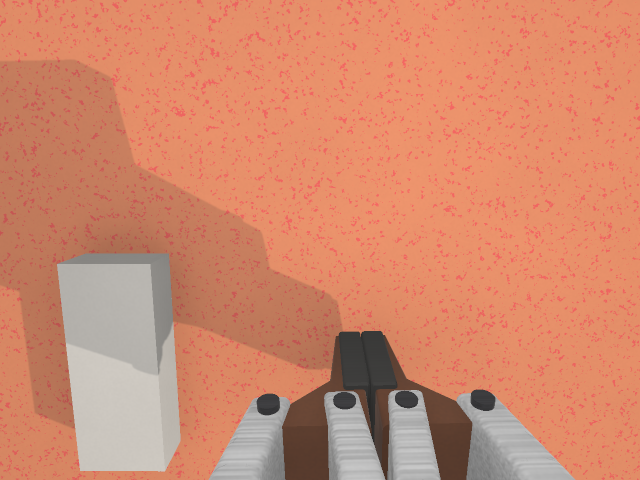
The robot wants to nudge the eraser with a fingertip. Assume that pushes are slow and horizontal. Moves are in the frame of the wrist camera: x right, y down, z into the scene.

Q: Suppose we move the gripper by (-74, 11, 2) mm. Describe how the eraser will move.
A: It slides, and turns clockwise by about 30° (seen from above).

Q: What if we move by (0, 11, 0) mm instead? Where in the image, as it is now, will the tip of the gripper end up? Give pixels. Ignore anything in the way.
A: (360, 404)
